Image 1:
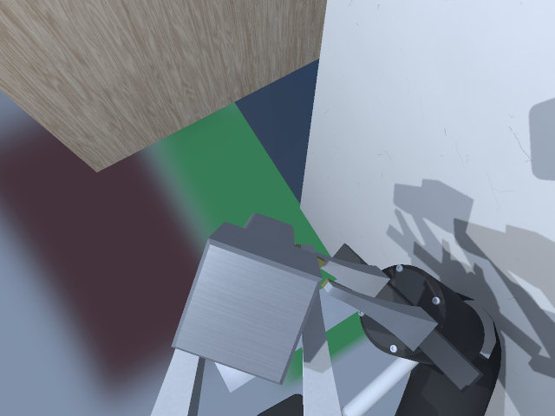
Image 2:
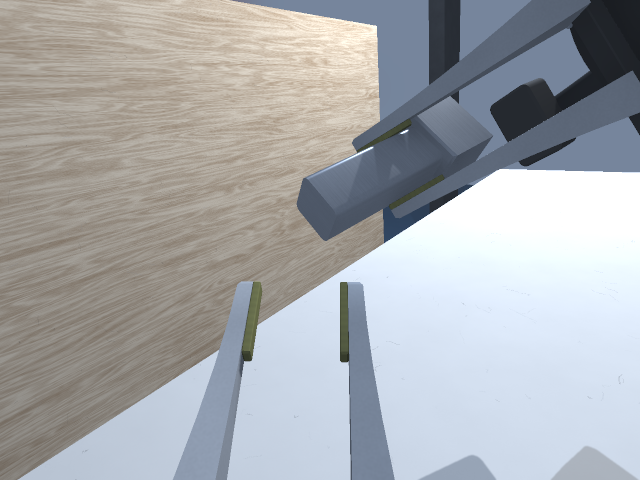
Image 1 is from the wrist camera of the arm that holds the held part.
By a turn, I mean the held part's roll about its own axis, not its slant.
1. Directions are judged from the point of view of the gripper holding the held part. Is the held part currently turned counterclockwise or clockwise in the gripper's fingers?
clockwise

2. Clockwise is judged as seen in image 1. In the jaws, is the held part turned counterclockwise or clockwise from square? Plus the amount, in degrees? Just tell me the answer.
clockwise, 20 degrees

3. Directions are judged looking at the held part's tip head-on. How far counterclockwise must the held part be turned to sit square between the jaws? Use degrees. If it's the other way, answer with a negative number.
-20

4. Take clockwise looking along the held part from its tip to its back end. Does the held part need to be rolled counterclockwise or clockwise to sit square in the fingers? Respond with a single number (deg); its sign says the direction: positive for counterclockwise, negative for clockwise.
-20
